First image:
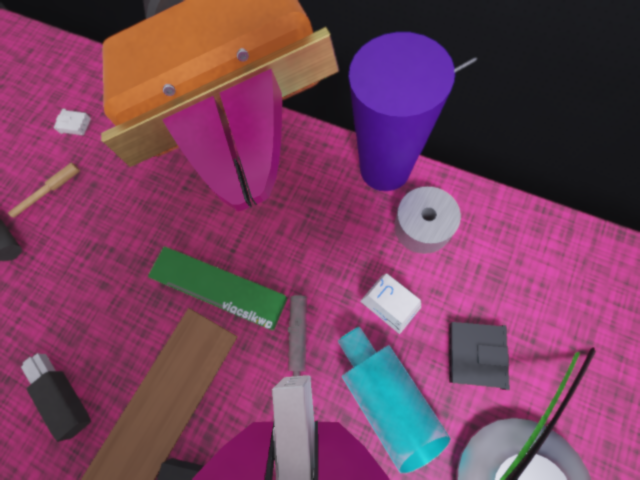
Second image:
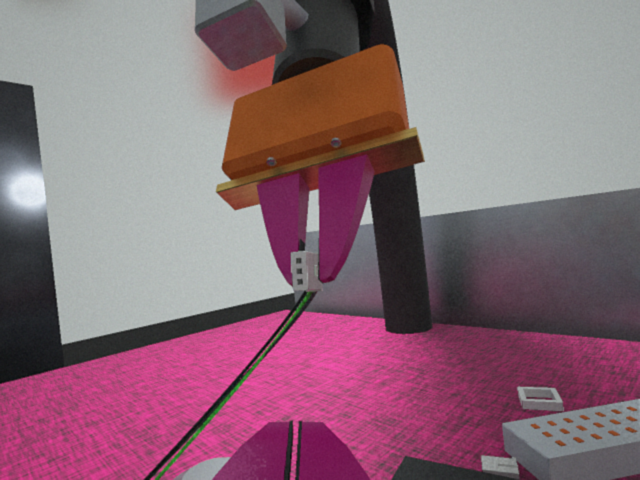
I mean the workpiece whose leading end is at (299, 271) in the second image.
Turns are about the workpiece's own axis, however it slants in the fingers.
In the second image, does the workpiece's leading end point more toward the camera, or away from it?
Toward

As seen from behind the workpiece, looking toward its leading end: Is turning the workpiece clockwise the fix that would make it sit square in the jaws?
Yes

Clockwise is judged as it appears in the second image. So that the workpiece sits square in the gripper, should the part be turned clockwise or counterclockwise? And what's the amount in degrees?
5° counterclockwise

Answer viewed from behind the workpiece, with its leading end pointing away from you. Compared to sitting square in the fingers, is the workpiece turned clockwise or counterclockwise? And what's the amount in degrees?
5° counterclockwise

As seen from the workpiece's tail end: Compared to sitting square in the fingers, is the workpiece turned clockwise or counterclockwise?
Counterclockwise
